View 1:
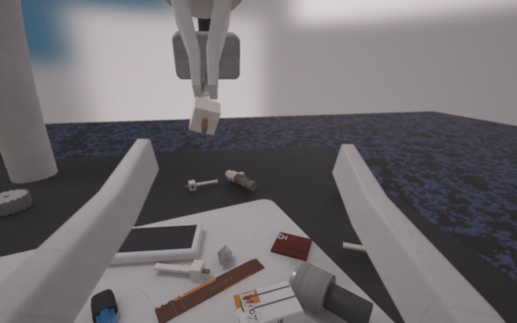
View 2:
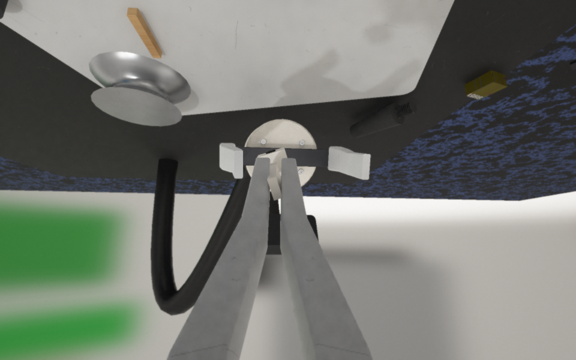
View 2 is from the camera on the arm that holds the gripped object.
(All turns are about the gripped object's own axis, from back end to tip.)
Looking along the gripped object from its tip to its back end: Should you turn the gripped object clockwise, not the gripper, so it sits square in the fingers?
no
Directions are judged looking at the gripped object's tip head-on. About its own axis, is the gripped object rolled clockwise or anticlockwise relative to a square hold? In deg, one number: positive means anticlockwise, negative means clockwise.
-18.7
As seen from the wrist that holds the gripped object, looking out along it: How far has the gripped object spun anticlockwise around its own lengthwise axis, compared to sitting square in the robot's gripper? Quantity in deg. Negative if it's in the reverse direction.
18.7
